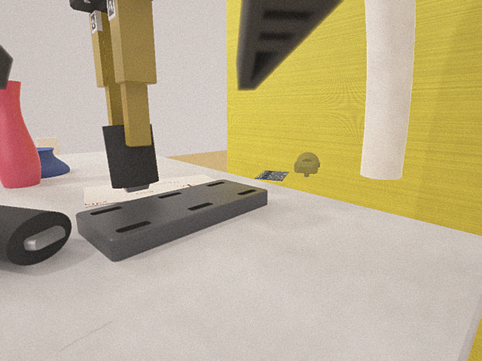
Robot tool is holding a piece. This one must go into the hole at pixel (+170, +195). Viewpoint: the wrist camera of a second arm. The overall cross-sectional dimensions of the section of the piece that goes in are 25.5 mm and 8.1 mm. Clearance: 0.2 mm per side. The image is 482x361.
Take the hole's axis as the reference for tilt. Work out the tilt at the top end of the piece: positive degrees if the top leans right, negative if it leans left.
-3°
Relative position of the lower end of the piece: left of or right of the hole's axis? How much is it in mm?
Left, 31 mm
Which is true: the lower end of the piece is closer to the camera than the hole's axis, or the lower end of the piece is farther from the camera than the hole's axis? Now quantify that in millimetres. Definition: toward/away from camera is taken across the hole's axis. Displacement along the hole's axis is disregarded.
Unclear from this view: probably between 11 mm farther and 26 mm farther. I'd look again from closer, or from another side.
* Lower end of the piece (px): (137, 190)
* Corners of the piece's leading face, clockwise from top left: (125, 192), (146, 187), (149, 188), (127, 193)
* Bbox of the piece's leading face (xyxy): [125, 187, 149, 193]
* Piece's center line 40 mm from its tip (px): (131, 151)
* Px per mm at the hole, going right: 1.0
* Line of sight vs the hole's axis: 73 deg
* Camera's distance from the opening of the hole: 29.1 cm
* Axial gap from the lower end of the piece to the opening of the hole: 4 mm
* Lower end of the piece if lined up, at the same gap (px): (169, 191)
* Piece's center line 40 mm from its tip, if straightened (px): (134, 151)
